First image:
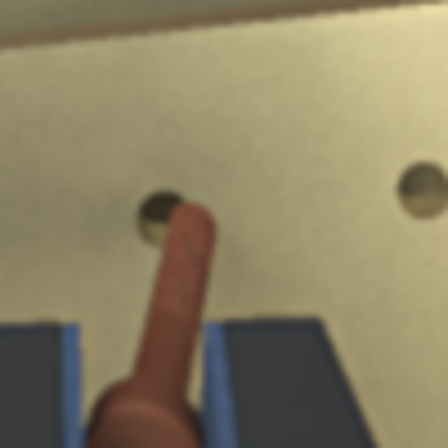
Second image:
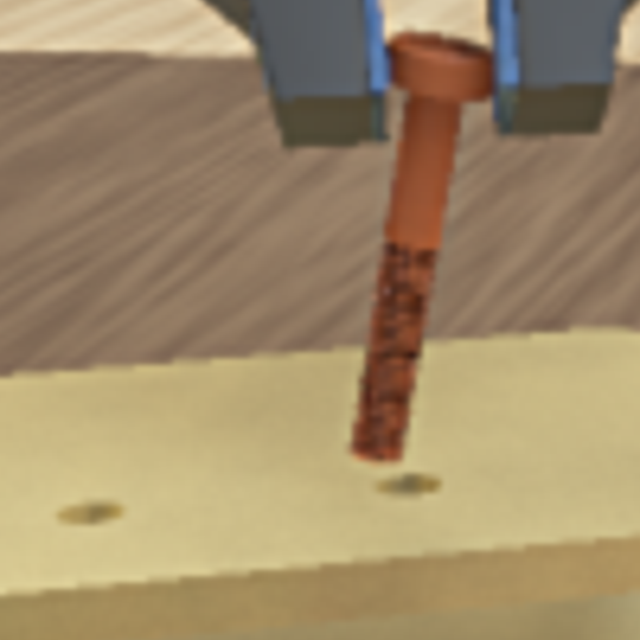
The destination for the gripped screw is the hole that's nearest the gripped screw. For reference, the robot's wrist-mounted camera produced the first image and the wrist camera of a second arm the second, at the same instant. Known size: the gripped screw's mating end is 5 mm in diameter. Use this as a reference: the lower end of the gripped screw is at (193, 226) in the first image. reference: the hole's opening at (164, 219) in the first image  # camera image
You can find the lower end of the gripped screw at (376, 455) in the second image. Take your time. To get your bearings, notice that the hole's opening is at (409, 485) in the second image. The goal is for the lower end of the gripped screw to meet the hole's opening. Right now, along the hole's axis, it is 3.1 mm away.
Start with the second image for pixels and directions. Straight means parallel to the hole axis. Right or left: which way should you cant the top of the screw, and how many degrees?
Left, 13 degrees

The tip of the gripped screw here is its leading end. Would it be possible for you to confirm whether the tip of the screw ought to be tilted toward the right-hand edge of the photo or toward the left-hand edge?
It ought to be tilted toward the right-hand edge.

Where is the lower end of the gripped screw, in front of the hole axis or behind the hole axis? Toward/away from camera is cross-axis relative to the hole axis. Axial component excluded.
in front

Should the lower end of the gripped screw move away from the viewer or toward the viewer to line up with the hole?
away
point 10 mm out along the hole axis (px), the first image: (173, 274)
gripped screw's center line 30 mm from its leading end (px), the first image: (151, 421)
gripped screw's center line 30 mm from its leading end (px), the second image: (432, 115)
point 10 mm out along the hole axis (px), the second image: (402, 374)
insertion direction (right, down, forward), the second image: [0.02, 0.93, 0.38]
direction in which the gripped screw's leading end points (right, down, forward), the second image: [-0.20, 0.91, 0.36]
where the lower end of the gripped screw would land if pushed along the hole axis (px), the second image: (378, 489)
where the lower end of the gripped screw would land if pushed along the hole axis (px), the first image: (190, 210)
